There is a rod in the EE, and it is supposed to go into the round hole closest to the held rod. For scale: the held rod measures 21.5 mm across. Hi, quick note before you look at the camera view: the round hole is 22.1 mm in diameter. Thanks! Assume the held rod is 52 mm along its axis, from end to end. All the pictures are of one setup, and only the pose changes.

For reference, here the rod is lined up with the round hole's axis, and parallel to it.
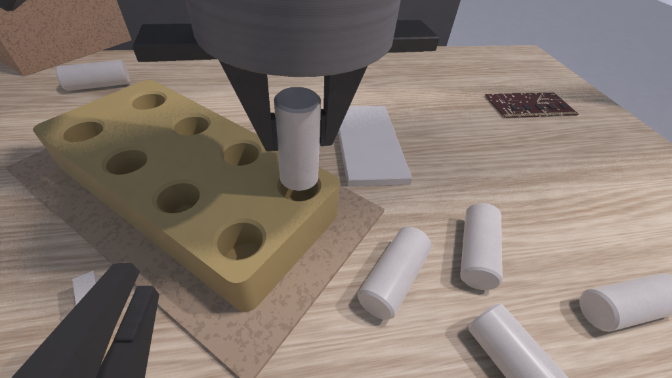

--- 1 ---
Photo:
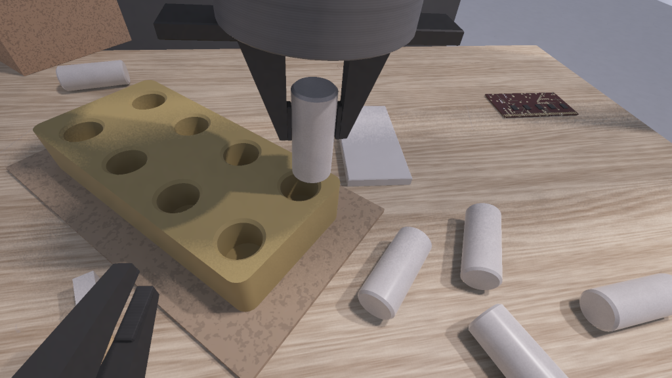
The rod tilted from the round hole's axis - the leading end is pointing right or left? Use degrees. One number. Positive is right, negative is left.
-0.9
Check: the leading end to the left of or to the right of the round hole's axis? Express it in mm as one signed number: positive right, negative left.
7
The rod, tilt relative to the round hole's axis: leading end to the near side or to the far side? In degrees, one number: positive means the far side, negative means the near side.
-0.2
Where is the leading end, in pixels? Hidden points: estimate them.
[311, 171]

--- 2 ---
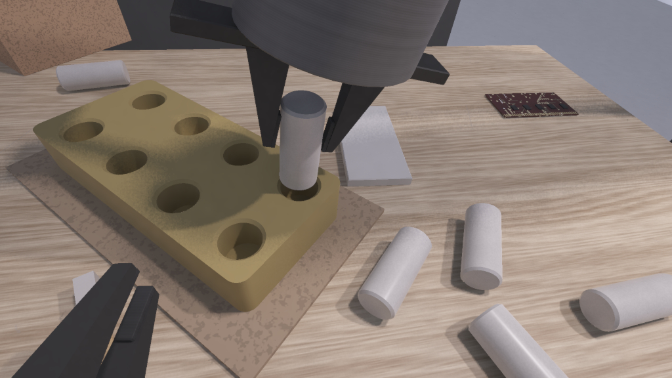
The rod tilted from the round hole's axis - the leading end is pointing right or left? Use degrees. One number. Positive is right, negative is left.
-3.8
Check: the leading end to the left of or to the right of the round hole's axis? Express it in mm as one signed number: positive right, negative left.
-1
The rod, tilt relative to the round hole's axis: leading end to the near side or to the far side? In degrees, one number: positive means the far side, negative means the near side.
2.9
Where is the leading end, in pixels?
[298, 177]

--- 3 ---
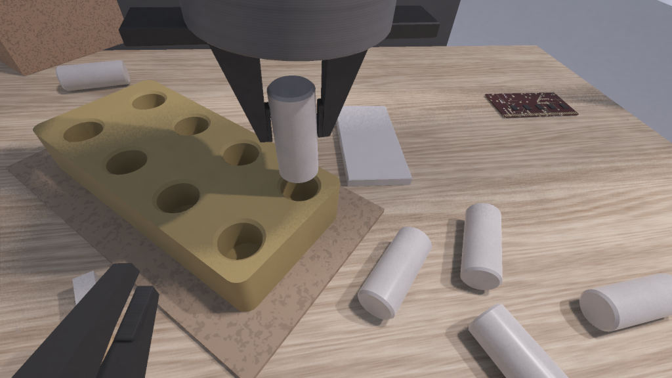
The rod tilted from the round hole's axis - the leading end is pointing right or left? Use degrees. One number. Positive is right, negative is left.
3.1
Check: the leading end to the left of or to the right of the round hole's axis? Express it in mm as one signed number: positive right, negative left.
0
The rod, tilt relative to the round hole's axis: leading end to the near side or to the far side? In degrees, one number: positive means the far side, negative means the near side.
0.6
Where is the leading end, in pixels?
[299, 170]
